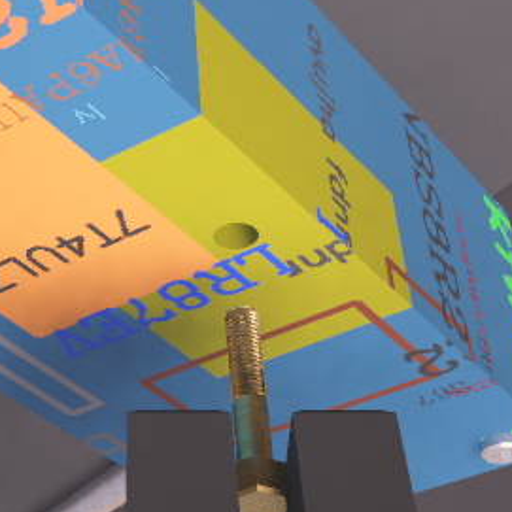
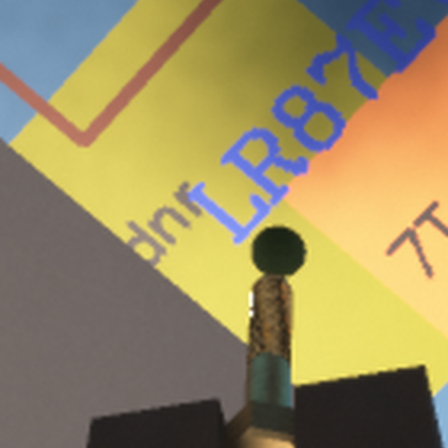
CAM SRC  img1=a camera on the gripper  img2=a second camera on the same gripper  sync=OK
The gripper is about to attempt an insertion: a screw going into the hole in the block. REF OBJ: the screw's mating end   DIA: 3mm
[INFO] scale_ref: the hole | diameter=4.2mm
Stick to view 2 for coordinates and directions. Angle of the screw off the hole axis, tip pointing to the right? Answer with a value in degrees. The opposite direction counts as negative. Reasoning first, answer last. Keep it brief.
Tip at (271, 291)
10 mm back along its center line: (268, 382)
If it were straight, that would be at (265, 369)
The difference has a component of 3.7 px to the right
At about 15.77 px/mm, that's 3.7 / 15.77 = 0.2 mm
Its back end leans asin(0.2 / 10) = 1° that way, so its tip points to the left
Final answer: -1
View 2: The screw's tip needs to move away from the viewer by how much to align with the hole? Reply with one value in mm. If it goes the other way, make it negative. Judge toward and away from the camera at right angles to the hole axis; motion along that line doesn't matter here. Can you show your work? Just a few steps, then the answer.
View 2: tip at (271, 291), hole at (278, 252)
View 1: tip at (241, 315), hole at (235, 236)
Let g be the gap along the axis, d the offset away from view 2's camera, and s the offset to the right in view 2
s ≈ -0.3 mm
In view 2 it looks 2.7 mm out along the axis: 0.45 g + 0.89 d = 2.7
In view 1 it looks 6.8 mm out along the axis: 0.82 g - 0.52 d - 0.22 s = 6.8
Solving: g = 7.7 mm, d = -0.8 mm
Final answer: 0.8
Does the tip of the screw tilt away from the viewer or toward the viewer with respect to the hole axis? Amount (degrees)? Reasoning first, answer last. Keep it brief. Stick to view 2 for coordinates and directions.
Tip at (271, 291)
10 mm back along its center line: (268, 382)
If it were straight, that would be at (265, 369)
The difference has a component of 12.8 px away from the viewer
At about 14.52 px/mm, that's 12.8 / 14.52 = 0.9 mm
Its back end leans asin(0.9 / 10) = 5° that way, so its tip points toward the viewer
Final answer: 5° toward
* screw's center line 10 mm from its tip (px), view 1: (250, 415)
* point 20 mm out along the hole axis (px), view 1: (252, 442)
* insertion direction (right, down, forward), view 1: [0.00, -0.71, 0.71]
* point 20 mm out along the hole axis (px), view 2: (267, 403)
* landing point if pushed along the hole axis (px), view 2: (275, 240)
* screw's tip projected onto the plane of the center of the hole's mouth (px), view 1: (235, 241)
